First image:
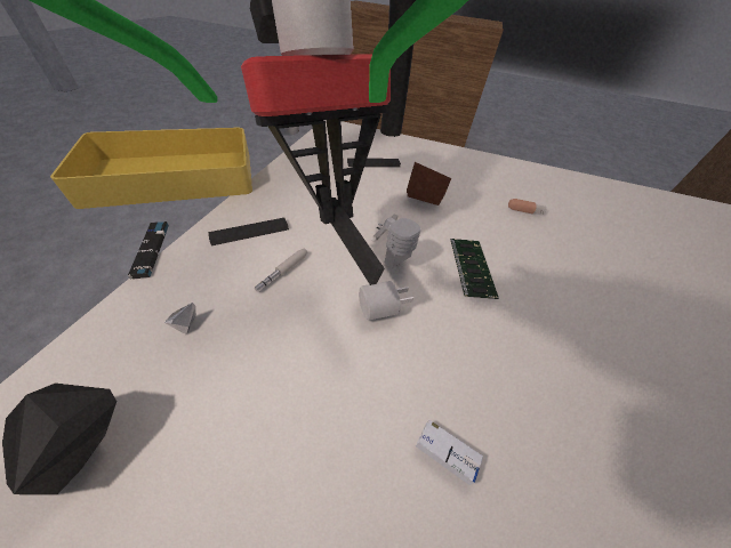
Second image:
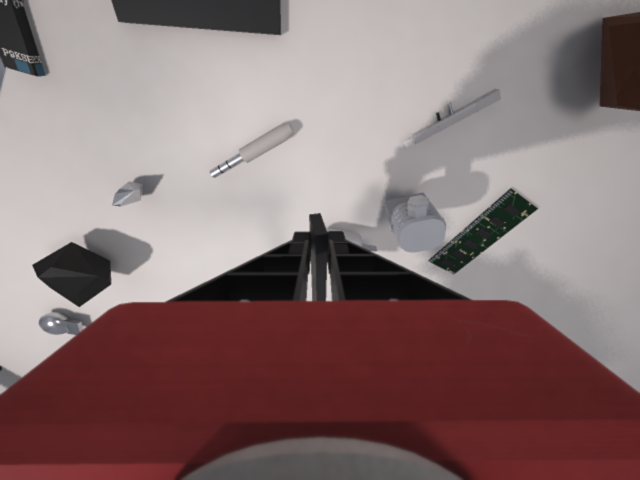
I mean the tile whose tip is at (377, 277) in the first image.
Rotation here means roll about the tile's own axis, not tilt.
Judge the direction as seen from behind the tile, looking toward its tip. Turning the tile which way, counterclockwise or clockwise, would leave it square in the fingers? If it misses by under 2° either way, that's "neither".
clockwise
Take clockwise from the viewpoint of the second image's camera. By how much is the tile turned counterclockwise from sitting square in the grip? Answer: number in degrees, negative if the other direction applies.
11
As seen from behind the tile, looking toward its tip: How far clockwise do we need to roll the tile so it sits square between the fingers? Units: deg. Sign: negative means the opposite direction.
11
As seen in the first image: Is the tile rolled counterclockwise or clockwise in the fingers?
clockwise
